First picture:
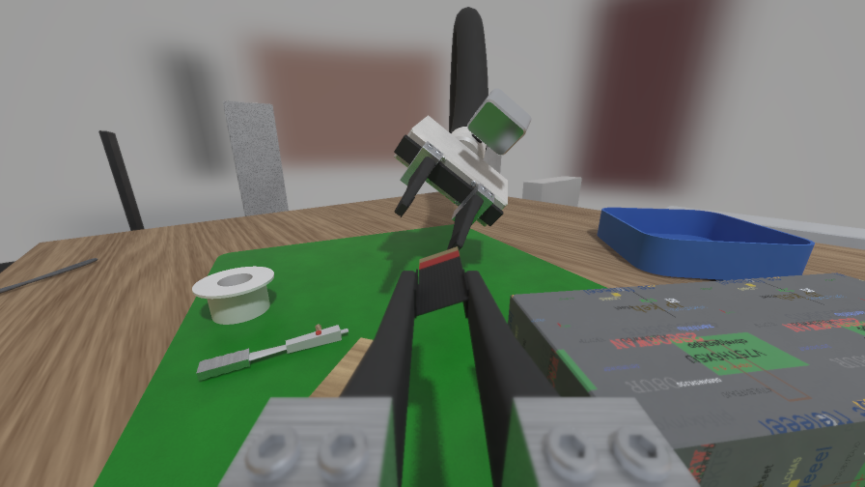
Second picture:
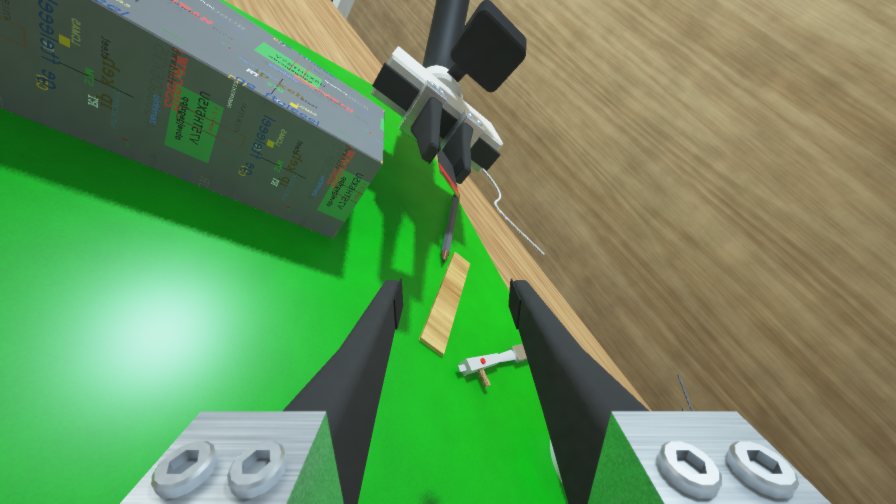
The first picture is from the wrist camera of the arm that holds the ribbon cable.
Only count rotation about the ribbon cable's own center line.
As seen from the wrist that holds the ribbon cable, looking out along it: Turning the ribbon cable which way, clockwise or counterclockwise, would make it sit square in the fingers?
Clockwise
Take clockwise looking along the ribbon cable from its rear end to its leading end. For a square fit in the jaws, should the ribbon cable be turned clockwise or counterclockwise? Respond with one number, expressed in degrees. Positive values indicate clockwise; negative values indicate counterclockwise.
+20.0
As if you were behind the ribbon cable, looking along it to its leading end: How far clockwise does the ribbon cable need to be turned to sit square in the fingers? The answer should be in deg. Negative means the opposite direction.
+20.0
